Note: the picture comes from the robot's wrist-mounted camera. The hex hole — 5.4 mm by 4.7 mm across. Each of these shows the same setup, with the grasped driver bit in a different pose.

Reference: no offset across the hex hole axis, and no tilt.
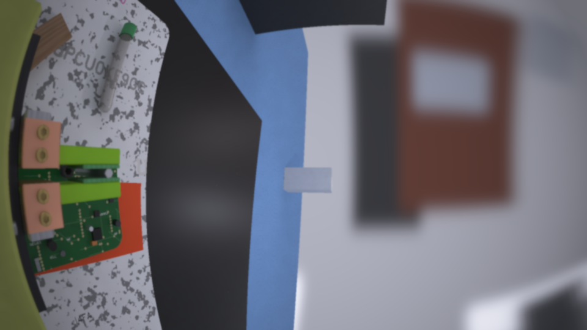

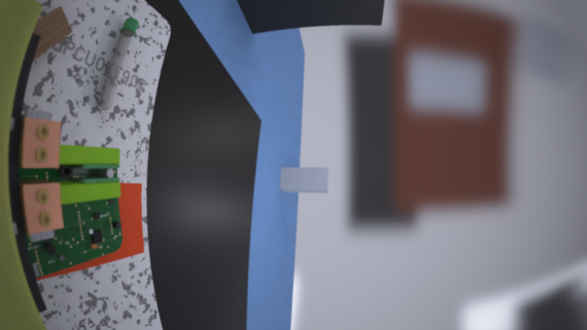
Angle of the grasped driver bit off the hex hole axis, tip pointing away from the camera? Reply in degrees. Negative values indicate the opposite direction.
-2
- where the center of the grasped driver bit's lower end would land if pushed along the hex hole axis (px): (69, 171)
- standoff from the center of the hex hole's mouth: 11.4 mm

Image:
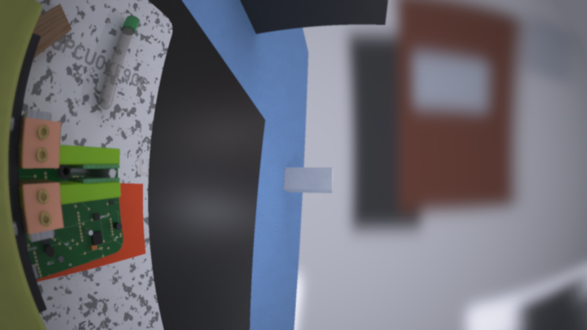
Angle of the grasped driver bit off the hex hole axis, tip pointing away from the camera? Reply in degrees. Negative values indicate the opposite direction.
-8
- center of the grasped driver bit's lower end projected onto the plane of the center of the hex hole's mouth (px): (67, 171)
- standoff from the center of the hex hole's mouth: 9.8 mm

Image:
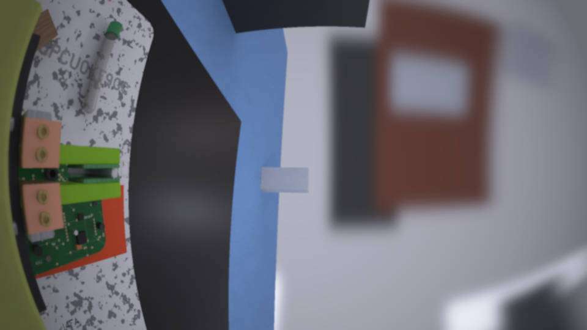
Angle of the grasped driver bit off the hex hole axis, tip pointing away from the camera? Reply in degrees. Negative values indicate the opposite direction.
-7
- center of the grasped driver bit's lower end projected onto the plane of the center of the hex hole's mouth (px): (56, 170)
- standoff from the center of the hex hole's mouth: 23.5 mm

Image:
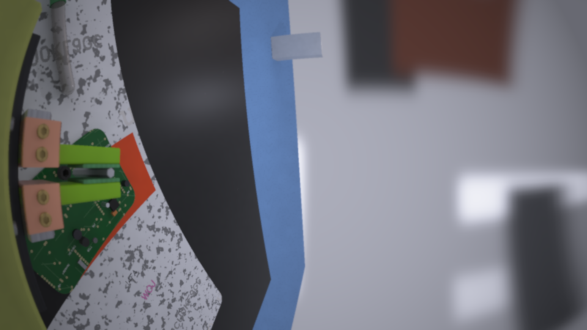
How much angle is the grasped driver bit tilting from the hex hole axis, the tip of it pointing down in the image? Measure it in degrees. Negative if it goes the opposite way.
+1
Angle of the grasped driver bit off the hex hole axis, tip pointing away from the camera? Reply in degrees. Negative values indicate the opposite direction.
-3
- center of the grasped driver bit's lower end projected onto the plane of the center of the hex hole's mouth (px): (64, 171)
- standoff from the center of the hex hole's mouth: 19.9 mm

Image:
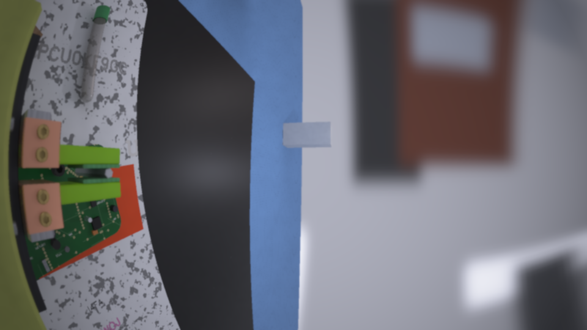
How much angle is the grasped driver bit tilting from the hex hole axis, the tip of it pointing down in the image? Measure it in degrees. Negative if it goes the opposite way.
0
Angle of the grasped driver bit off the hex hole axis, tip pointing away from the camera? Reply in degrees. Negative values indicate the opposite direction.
0
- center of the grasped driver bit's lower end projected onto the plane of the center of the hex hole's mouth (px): (65, 170)
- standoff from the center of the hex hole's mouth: 23.7 mm

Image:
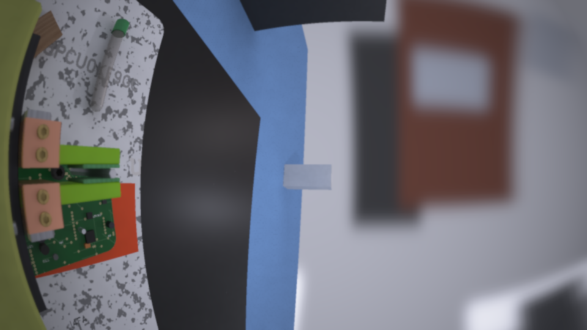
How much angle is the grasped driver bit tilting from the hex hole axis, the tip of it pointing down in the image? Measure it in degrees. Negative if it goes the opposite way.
0
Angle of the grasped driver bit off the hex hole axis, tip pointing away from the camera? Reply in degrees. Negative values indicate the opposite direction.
-9
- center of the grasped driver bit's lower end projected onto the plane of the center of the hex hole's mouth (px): (62, 170)
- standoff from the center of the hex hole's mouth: 19.4 mm

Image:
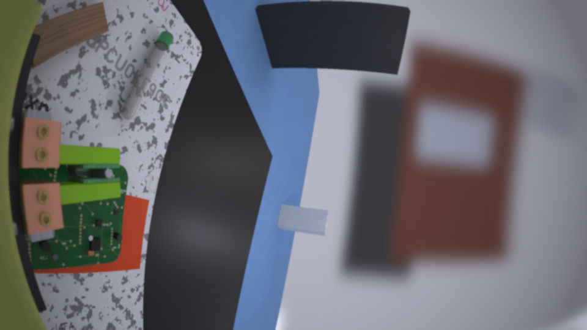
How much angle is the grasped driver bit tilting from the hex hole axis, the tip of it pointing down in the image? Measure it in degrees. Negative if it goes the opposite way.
+5
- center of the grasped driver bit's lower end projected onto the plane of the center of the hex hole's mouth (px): (77, 171)
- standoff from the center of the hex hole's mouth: 0.3 mm
